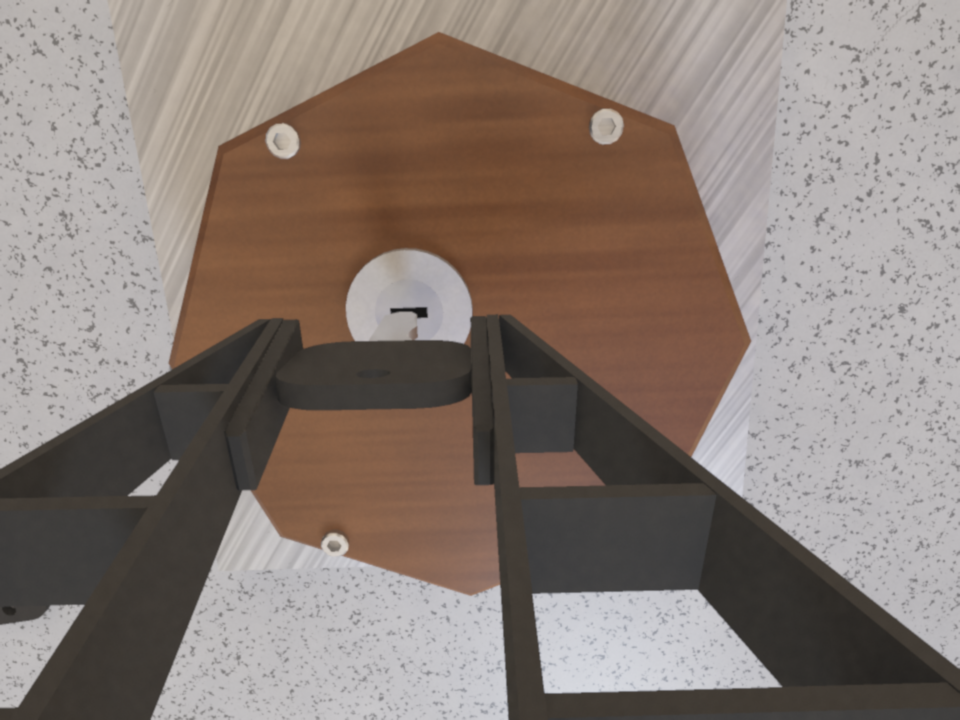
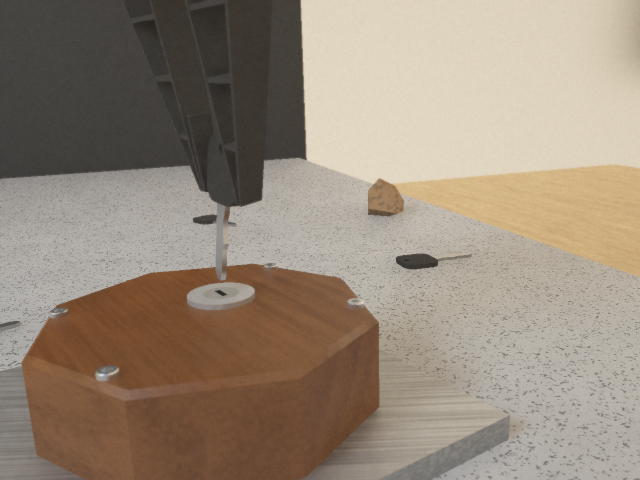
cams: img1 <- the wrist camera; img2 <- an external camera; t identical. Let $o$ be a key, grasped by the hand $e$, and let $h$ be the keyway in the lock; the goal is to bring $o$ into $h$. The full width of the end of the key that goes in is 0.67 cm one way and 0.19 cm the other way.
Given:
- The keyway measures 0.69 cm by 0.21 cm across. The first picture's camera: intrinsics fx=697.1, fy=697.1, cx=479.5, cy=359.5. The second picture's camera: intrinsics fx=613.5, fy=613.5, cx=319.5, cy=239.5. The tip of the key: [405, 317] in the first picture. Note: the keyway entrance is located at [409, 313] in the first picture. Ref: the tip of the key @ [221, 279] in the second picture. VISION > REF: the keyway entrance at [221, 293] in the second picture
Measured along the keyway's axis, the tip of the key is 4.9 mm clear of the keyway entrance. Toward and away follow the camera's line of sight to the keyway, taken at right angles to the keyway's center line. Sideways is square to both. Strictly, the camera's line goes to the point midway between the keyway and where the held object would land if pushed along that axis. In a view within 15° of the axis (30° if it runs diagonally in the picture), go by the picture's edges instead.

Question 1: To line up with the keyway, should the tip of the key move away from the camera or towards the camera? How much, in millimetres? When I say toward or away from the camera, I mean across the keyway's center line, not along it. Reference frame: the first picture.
Away, 1 mm
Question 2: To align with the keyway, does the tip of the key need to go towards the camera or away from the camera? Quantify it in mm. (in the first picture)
Away, 1 mm
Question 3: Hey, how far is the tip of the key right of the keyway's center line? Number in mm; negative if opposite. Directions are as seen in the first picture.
0
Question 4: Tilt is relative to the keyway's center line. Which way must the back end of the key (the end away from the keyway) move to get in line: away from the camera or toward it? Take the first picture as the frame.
Away from the camera
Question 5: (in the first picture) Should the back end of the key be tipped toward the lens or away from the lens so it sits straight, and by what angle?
Away from the lens, 6°
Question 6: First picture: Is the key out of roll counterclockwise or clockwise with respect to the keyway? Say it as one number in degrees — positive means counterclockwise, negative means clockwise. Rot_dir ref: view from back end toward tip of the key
-2
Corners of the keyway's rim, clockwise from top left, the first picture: [390, 308], [427, 306], [428, 317], [390, 319]
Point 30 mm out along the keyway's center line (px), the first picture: [386, 367]
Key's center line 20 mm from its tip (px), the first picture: [394, 340]
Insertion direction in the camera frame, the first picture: [0.01, -0.33, 0.95]
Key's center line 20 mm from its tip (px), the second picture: [223, 222]
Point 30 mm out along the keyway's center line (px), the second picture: [214, 208]
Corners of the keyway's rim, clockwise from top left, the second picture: [214, 291], [219, 289], [228, 295], [222, 296]
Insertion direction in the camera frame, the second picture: [0.03, 0.97, 0.25]
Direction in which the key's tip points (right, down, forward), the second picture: [-0.06, 0.97, 0.22]
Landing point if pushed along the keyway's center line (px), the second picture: [222, 292]
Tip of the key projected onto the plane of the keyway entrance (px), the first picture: [408, 310]
